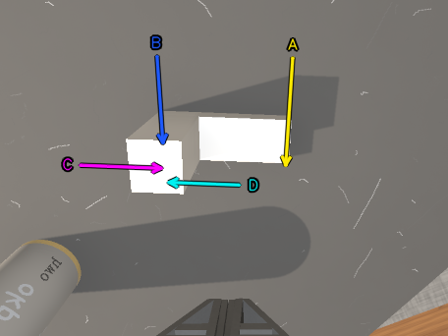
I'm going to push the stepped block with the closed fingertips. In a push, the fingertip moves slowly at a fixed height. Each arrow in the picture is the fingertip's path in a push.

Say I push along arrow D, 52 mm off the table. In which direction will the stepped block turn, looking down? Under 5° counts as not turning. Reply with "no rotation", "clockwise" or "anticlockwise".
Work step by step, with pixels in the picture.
The push goes from [239, 184] to [169, 182].
In the picture, it goes mostly left.
The center of mass is at [193, 144]. Projected to the push's height, it's at [185, 159].
The push's line passes below the center of mass.
Pushing left, below the center of mass, turns it clockwise.
Answer: clockwise
